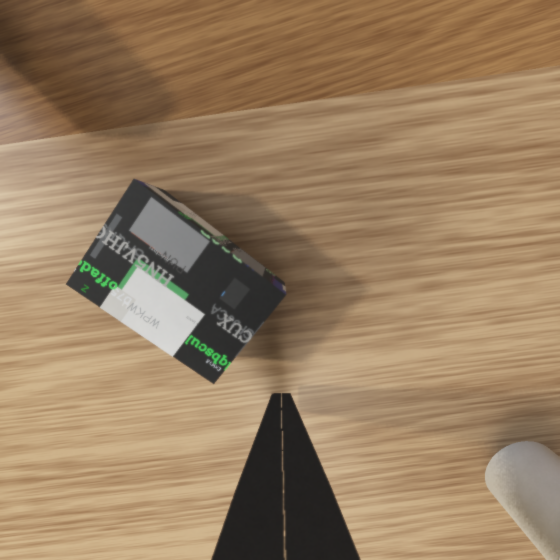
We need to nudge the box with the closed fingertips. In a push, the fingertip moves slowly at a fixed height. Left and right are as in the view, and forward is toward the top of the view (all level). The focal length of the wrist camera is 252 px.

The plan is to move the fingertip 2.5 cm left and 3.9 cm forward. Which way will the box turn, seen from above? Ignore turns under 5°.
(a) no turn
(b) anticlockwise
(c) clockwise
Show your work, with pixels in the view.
The push goes from (281, 404) to (225, 326).
In the view, it goes mostly up.
The center of mass is at (188, 283). Projected to the push's height, it's at (192, 280).
The push's line passes through the center of mass.
Pushing up, through the center of mass, slides it with almost no turn.
Answer: a

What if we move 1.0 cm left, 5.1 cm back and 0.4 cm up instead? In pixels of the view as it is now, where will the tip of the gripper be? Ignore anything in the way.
(261, 501)

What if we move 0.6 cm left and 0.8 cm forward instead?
(268, 389)

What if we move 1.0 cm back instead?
(281, 423)
